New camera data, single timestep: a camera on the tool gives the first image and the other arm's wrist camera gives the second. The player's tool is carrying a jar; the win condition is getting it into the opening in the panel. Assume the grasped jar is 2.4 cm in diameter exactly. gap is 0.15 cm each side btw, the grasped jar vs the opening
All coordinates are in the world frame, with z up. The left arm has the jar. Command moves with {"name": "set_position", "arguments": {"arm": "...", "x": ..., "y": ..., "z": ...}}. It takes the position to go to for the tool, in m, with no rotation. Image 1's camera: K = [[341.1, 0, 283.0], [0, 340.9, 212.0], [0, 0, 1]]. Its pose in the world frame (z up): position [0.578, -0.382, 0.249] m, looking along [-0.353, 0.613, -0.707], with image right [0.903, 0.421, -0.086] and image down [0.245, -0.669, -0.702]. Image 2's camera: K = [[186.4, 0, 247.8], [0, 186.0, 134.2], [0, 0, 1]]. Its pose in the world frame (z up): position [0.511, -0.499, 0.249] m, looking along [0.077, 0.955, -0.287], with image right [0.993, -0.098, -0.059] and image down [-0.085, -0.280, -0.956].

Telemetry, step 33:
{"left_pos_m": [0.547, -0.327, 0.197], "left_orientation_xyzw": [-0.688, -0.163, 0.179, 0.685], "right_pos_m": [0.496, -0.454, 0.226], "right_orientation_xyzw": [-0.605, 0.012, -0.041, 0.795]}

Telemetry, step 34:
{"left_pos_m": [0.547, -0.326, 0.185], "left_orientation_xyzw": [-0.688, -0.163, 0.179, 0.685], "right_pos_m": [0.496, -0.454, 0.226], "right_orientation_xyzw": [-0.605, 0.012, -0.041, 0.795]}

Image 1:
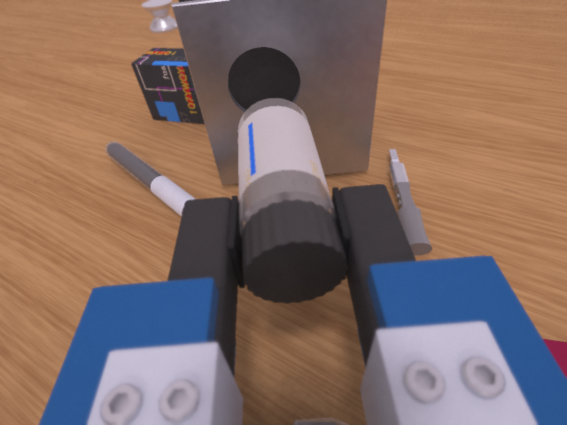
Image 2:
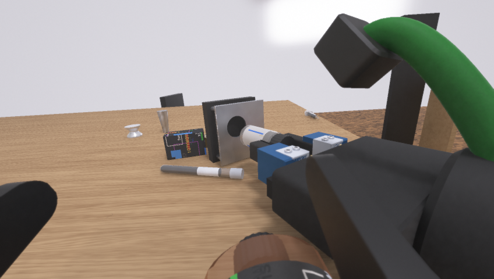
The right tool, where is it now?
[0.496, -0.454, 0.226]
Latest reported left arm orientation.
[-0.688, -0.163, 0.179, 0.685]
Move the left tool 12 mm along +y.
{"name": "set_position", "arguments": {"arm": "left", "x": 0.547, "y": -0.314, "z": 0.185}}
